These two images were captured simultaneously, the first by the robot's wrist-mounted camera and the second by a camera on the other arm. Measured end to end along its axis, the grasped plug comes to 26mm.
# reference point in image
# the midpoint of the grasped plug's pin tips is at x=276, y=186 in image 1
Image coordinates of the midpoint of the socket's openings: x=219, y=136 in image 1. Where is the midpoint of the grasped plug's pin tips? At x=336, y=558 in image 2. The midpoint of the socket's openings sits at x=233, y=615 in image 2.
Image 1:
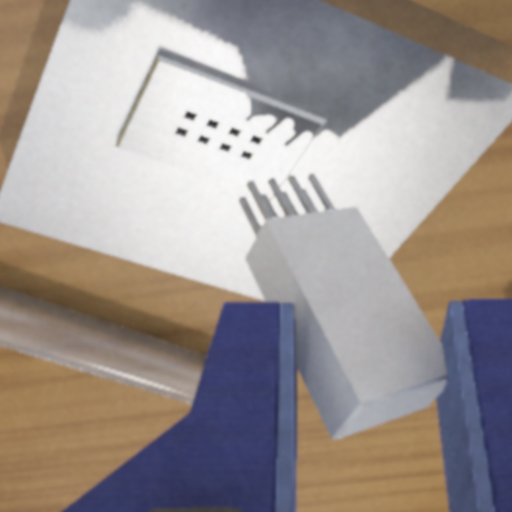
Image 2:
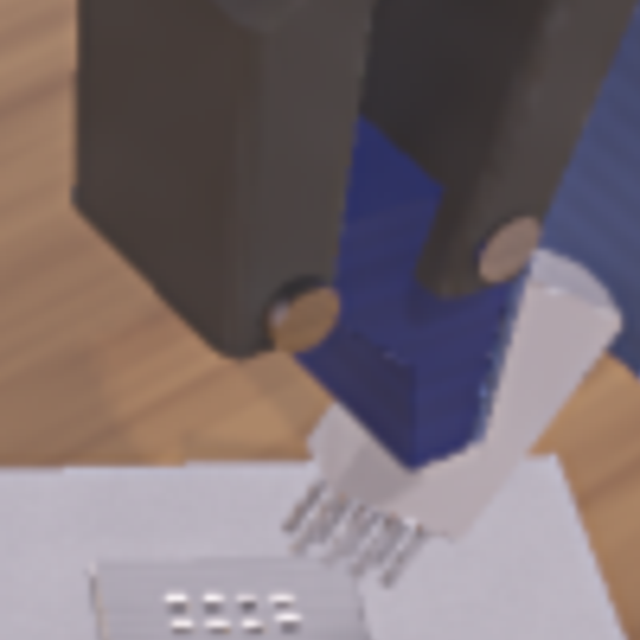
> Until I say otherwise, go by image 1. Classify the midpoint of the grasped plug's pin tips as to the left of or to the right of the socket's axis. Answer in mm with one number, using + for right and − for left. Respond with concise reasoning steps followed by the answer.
Leading end at x=276, y=186, socket at x=219, y=136
Gap along the axis ≈ 4.7 mm
Pushed straight in, it lands at x=277, y=155
Its miss has a component of 60.0 px right
Scale that way ≈ 9.2 px/mm
Offset = 60.0 / 9.2 = 6.5 mm
=> 6.5
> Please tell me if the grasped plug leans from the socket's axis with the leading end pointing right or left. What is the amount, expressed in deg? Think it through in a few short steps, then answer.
Leading end at x=276, y=186
20 mm back along its center line: x=366, y=350
If it were straight, that would be at x=269, y=354
The difference has a component of 100.2 px right
At about 11.18 px/mm, that's 100.2 / 11.18 = 9.0 mm
Its back end leans asin(9.0 / 20) = 27° that way, so its leading end points left
=> Left, 27°
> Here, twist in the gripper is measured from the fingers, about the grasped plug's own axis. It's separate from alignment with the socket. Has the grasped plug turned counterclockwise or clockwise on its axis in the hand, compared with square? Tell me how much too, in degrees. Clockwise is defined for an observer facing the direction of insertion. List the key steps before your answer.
Across its leading end, its midline runs from x=242, y=190 to x=308, y=182
Square in the fingers, that would run from x=239, y=201 to x=312, y=171
So it's rolled about 25° clockwise
=> Clockwise, 25°
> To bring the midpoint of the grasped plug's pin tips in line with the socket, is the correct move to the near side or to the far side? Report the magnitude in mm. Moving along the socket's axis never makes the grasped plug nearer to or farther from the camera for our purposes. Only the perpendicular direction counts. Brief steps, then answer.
Image 1: leading end at x=276, y=186, socket at x=219, y=136
Image 2: leading end at x=336, y=558, socket at x=233, y=615
Let g be the gap along the axis, d the offset away from image 1's camera, and s the offset to the right in image 1
s ≈ 6.5 mm
In image 1 it looks 4.5 mm out along the axis: 0.68 g + 0.73 d - 0.04 s = 4.5
In image 2 it looks 4.8 mm out along the axis: 0.78 g - 0.52 d + 0.34 s = 4.8
Solving: g = 4.7 mm, d = 2.1 mm
=> Near side, 2.1 mm
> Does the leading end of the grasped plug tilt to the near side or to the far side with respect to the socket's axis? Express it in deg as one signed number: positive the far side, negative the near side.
-7
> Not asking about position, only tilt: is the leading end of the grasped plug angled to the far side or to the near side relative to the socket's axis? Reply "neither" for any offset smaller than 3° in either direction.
Near side
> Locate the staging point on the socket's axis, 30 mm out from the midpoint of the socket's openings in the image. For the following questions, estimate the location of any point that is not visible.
x=187, y=394
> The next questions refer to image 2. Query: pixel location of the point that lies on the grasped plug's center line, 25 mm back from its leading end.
x=539, y=275
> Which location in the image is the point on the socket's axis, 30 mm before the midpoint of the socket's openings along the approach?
x=274, y=255
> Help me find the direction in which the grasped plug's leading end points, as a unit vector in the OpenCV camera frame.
[-0.47, 0.72, 0.51]
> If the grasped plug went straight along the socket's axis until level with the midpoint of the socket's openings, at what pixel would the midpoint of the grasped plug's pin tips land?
x=328, y=609
